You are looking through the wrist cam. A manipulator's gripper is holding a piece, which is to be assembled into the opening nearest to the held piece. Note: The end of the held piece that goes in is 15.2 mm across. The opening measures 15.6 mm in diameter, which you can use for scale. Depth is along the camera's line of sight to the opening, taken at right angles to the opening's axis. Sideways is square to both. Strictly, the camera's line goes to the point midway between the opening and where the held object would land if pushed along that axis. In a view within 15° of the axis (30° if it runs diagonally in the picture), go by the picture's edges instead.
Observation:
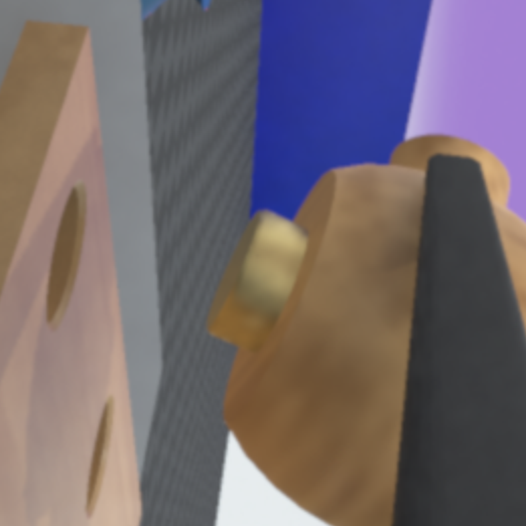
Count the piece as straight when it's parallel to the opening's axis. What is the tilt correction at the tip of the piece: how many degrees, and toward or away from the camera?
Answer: 10.1° away from the camera
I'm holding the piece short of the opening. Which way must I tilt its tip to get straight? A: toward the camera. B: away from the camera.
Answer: B
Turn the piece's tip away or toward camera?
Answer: away
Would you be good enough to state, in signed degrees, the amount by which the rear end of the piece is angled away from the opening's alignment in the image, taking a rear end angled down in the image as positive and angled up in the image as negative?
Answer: +17.9°
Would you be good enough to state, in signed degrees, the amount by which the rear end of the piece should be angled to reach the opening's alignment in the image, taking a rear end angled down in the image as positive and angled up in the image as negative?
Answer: -17.9°
